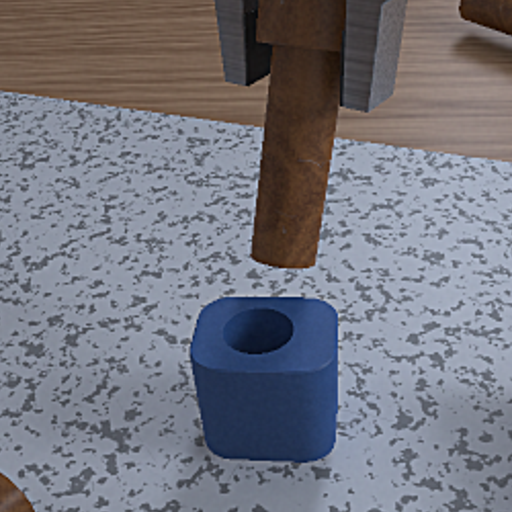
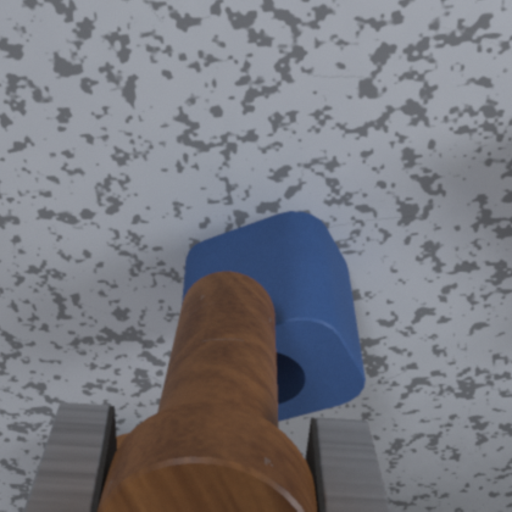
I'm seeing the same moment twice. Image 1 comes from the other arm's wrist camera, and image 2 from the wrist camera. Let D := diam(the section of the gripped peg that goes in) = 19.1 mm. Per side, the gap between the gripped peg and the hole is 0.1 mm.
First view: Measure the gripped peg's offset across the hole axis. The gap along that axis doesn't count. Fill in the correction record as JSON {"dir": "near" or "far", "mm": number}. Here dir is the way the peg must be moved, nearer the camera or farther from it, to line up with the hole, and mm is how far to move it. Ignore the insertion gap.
{"dir": "near", "mm": 26}

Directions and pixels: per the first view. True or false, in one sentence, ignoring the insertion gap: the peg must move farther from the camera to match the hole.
False, it must not move farther from the camera.

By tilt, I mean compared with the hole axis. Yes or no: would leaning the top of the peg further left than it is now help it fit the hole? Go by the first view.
yes

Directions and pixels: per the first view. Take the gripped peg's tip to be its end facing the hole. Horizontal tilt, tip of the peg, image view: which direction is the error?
Left

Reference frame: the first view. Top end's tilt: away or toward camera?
away

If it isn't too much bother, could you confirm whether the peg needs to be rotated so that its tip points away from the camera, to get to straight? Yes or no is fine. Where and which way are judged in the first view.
Yes

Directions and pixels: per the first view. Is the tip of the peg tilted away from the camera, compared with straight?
No

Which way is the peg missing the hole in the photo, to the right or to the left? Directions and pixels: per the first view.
It's missing it to the right.

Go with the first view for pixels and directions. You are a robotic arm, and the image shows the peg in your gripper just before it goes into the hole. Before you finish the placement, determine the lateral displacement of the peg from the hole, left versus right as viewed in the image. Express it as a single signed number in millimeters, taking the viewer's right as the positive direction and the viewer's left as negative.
+8 mm
